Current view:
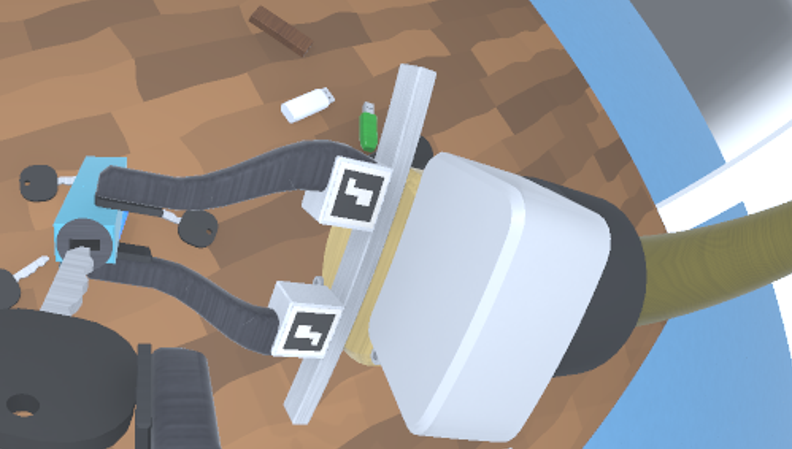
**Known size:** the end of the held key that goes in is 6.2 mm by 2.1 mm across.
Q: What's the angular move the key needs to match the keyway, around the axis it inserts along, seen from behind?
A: 7 degrees counterclockwise

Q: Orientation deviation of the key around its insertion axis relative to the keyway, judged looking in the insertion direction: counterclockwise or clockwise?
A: clockwise

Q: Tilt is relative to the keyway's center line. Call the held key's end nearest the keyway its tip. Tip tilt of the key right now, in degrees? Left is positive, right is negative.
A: -3°

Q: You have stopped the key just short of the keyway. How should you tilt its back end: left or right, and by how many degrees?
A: Right, 3°

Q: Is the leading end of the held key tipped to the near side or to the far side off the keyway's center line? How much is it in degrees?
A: 1 degree to the near side

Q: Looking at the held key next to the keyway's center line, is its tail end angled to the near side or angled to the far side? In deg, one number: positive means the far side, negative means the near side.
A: 1

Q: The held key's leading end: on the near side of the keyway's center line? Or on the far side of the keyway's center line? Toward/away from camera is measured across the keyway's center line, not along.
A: near side

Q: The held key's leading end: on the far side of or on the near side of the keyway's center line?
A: near side

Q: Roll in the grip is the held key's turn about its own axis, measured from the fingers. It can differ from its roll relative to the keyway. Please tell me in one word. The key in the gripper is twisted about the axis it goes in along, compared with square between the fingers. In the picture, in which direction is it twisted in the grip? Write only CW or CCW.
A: CW

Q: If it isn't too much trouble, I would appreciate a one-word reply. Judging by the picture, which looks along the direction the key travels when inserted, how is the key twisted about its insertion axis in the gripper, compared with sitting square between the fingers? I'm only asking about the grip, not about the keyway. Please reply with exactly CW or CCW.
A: CW

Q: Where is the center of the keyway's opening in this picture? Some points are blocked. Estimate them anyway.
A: [84, 244]

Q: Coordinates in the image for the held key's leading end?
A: [85, 251]

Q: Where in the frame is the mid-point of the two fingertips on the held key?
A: [40, 356]

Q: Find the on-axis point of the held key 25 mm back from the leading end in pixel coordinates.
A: [59, 318]

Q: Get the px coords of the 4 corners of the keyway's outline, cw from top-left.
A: [68, 238], [99, 239], [100, 250], [69, 249]

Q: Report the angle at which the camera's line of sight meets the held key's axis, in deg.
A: 27

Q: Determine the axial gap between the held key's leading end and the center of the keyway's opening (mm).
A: 6.5

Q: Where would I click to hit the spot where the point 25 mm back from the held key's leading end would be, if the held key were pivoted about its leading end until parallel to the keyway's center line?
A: [66, 318]

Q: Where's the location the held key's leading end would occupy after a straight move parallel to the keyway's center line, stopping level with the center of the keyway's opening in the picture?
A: [88, 239]
